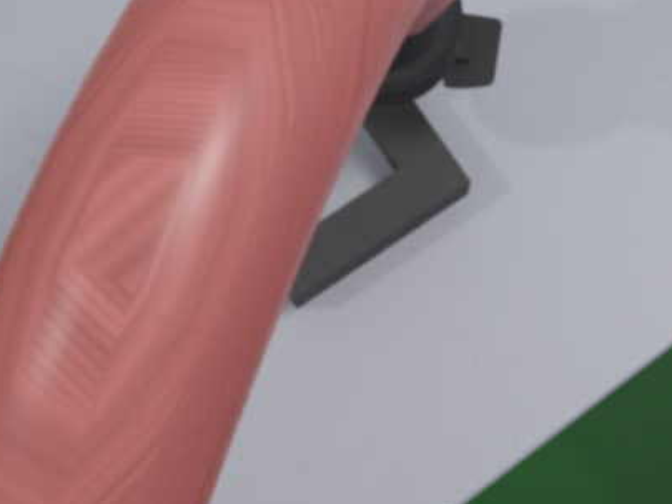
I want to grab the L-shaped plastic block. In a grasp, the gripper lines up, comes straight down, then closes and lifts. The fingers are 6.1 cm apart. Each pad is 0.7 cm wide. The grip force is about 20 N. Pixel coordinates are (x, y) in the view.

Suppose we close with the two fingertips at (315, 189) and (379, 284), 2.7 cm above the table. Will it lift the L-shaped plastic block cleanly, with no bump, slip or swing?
Yes.
